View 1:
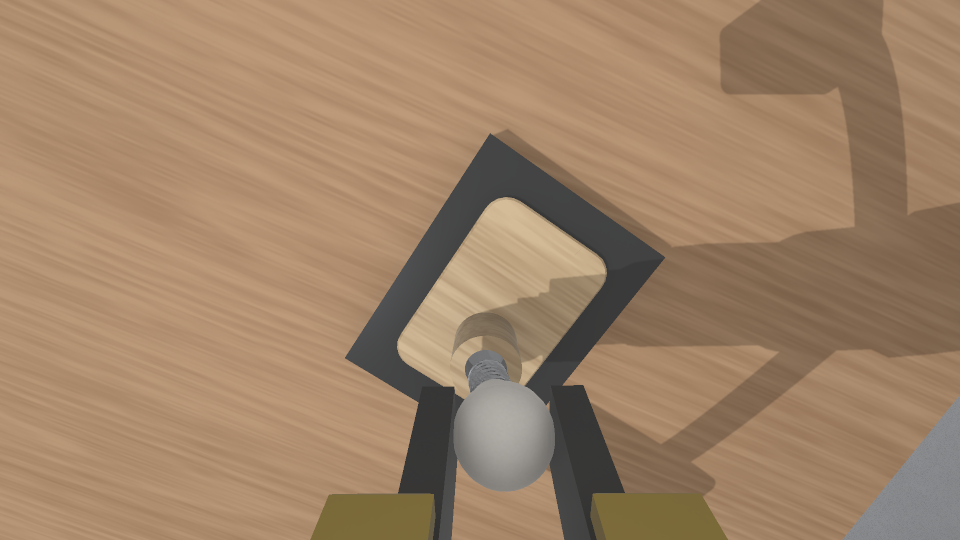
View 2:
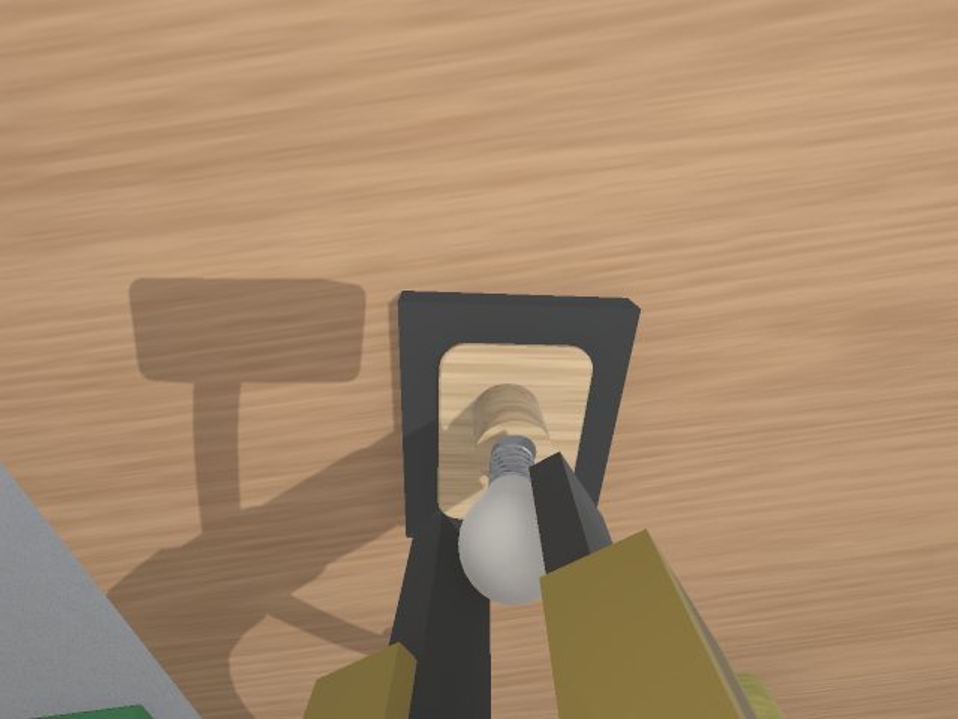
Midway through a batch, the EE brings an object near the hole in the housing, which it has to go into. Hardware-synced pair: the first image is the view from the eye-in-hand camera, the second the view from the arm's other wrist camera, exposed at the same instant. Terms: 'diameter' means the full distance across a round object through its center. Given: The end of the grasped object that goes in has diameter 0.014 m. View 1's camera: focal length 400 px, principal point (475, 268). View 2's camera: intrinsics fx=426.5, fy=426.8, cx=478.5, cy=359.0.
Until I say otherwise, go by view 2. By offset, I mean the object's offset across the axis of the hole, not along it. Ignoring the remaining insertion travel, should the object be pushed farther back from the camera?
Yes.
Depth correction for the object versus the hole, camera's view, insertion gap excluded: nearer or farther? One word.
farther
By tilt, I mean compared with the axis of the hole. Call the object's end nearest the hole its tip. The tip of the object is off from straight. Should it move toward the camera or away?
away
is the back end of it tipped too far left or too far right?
left
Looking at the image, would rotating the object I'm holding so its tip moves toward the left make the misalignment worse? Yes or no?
No
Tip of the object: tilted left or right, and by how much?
Right by 7°
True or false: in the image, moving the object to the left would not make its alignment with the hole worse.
False
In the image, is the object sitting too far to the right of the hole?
No
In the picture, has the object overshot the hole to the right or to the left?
It has overshot to the left.
